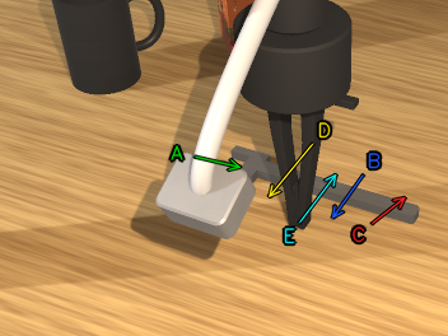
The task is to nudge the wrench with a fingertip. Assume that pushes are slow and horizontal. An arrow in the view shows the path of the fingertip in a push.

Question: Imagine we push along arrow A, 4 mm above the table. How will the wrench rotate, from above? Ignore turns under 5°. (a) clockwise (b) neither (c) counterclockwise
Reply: b
